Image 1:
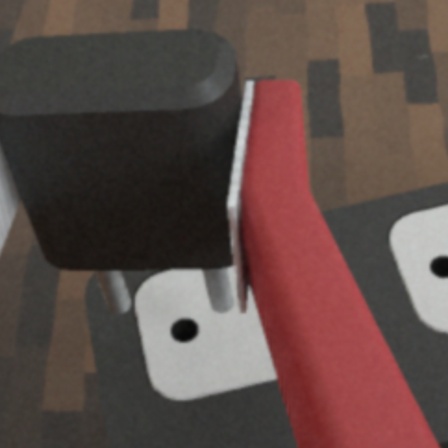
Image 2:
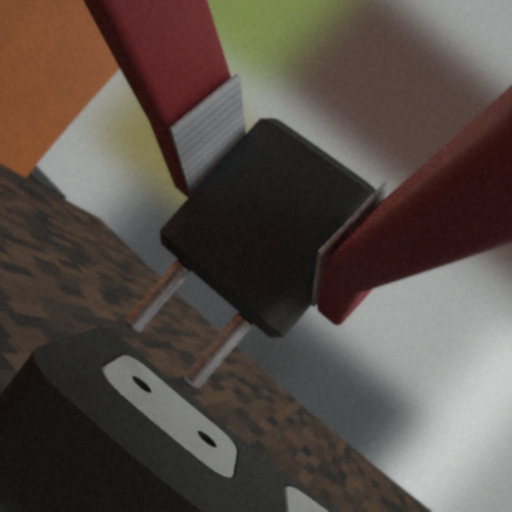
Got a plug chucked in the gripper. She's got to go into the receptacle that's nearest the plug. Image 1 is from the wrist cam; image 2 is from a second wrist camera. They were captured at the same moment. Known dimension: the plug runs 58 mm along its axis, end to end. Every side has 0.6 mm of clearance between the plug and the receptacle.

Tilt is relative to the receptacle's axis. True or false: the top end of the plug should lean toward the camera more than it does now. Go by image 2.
True
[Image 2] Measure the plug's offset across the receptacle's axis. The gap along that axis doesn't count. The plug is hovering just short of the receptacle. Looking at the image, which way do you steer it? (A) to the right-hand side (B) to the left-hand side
A
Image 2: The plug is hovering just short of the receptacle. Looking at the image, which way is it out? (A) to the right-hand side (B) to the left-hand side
B
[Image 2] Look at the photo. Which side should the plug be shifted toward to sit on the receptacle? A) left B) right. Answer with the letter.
B
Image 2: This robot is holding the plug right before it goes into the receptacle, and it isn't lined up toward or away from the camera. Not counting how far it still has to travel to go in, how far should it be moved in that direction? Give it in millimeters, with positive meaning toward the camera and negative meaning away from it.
+0.8 mm
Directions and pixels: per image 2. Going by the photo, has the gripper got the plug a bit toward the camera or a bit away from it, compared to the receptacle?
A bit away from the camera, 0.8 mm.
